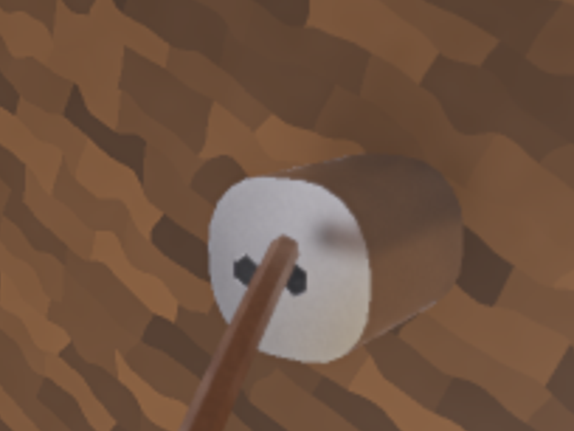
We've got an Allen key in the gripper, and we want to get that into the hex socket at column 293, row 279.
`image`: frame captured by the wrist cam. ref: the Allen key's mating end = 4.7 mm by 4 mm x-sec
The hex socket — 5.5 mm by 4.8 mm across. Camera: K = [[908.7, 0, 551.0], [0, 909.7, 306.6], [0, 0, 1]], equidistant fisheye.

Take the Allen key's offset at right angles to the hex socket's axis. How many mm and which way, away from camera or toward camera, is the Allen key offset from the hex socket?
5 mm toward the camera.
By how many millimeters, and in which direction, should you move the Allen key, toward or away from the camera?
5 mm away from the camera
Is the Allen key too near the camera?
Yes
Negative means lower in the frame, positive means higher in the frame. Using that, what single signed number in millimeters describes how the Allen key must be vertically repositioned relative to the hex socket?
-5 mm
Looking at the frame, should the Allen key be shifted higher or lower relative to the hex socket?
Lower
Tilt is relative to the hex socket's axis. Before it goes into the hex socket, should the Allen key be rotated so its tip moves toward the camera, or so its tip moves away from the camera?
It should be rotated so its tip moves toward the camera.
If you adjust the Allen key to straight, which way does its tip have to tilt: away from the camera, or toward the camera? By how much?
Toward the camera, 13 degrees
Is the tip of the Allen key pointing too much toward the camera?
No
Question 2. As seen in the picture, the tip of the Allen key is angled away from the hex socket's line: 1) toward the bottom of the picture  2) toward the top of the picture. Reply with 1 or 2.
2
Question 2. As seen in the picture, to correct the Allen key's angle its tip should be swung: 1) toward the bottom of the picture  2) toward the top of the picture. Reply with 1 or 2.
1
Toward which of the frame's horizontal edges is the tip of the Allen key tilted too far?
Toward the top edge
